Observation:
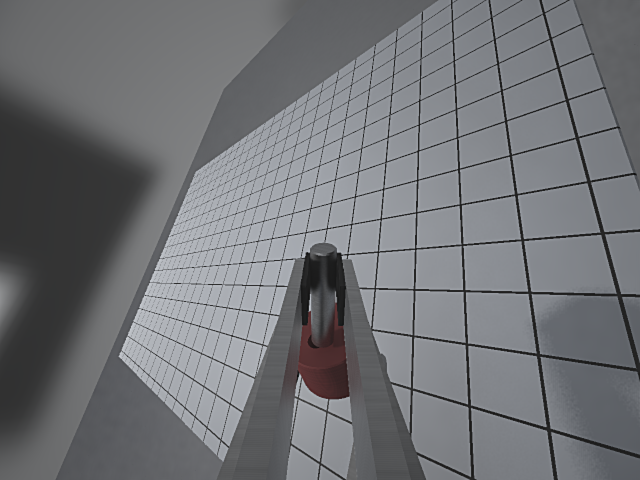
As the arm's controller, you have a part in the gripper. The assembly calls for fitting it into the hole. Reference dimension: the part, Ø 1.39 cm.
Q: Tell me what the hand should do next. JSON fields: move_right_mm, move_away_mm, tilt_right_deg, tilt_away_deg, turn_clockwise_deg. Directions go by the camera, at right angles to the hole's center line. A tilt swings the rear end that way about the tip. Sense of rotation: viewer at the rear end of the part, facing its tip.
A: {"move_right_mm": -2.5, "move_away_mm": 4.1, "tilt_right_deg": -16, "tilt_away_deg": 6, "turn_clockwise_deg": 0}

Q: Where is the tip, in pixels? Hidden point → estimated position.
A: (322, 339)

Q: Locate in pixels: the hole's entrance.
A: (318, 339)

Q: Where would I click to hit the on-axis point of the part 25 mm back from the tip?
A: (323, 307)

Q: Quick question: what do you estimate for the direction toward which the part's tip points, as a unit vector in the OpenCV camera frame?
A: [0.00, 0.91, 0.42]

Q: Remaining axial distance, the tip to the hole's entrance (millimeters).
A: 2.0 mm

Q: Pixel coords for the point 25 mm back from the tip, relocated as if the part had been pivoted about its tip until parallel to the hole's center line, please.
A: (310, 308)

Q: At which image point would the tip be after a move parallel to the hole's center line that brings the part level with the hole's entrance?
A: (323, 341)
